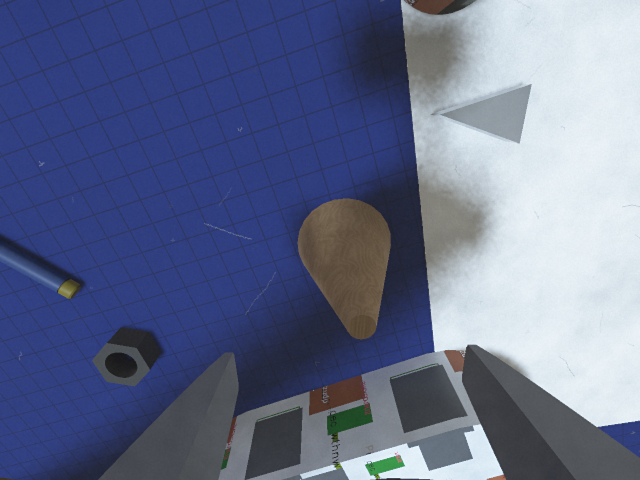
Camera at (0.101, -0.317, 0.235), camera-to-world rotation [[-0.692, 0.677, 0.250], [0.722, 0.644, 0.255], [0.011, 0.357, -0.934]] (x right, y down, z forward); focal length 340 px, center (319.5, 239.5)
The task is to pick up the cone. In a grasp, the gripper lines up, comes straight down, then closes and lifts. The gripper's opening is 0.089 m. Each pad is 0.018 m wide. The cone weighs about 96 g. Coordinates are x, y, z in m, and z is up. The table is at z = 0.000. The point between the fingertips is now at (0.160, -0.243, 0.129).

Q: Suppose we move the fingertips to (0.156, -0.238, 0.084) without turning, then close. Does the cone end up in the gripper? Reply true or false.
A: true

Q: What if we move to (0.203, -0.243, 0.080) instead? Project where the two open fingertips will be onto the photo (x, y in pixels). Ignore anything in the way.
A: (205, 353) and (365, 348)

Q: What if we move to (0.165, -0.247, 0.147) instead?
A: (205, 410) and (467, 401)
